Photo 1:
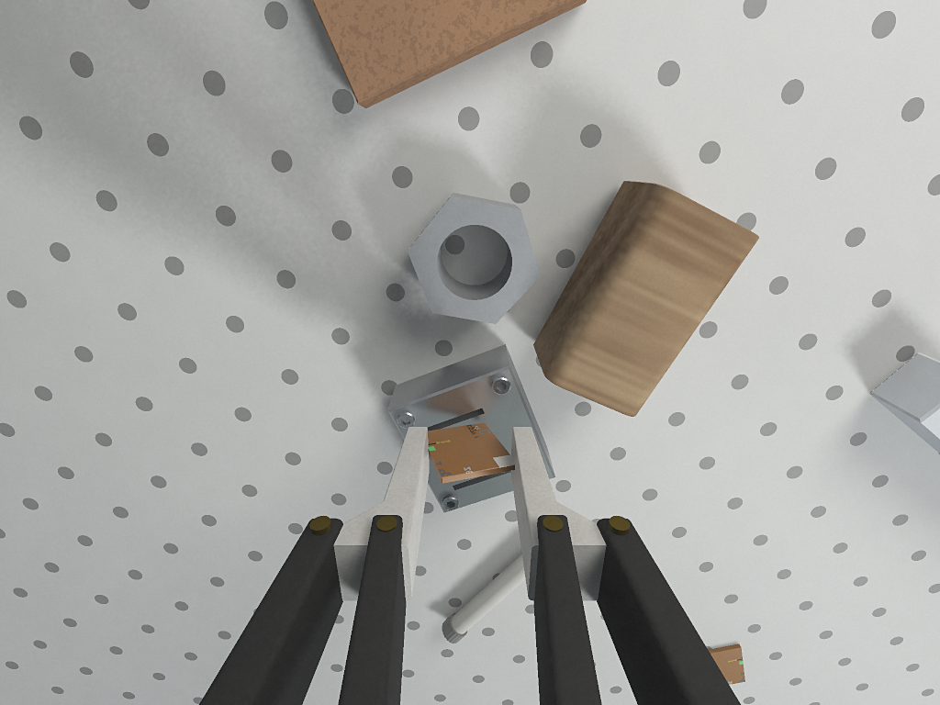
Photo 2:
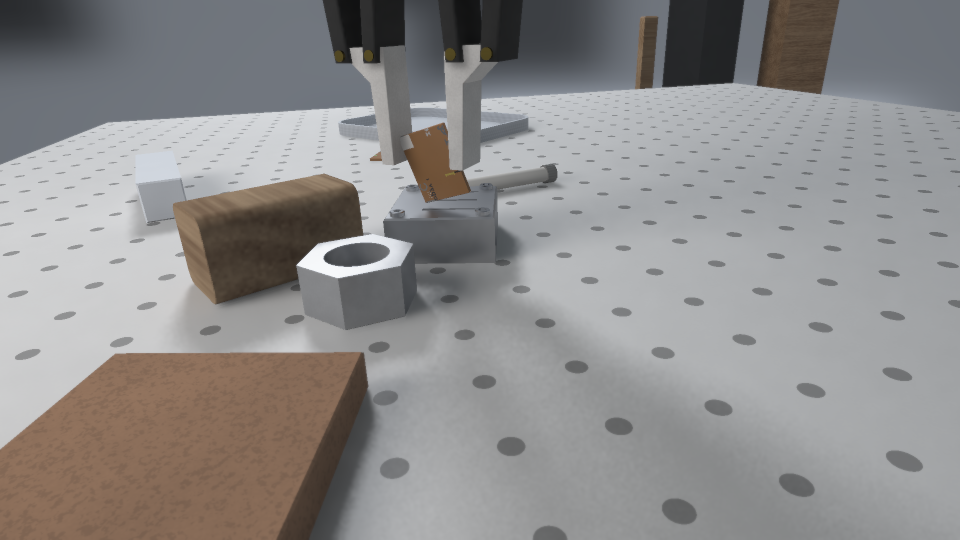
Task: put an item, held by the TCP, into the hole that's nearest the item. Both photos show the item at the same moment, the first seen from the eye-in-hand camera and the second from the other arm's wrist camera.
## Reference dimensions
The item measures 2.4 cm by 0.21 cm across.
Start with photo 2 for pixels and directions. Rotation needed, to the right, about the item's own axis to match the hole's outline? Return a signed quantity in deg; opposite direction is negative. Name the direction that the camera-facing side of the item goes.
22
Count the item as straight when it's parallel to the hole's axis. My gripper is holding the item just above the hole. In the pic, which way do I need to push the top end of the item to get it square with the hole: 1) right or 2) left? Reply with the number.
1
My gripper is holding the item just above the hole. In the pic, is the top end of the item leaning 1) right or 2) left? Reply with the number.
2
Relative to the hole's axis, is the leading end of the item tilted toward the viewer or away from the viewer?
toward
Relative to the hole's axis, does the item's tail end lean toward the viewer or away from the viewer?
away
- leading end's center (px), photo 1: (453, 429)
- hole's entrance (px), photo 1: (453, 421)
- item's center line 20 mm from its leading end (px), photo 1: (469, 455)
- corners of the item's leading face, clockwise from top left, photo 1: (420, 431), (484, 422), (484, 427), (420, 437)
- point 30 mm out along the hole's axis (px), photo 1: (450, 471)
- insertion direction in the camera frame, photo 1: [0.00, -0.39, 0.92]
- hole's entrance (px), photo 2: (448, 209)
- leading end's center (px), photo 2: (448, 197)
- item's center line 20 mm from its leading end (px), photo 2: (431, 156)
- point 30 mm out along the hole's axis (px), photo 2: (444, 142)
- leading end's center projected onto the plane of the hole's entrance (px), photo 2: (448, 208)
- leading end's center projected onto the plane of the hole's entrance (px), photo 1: (453, 421)
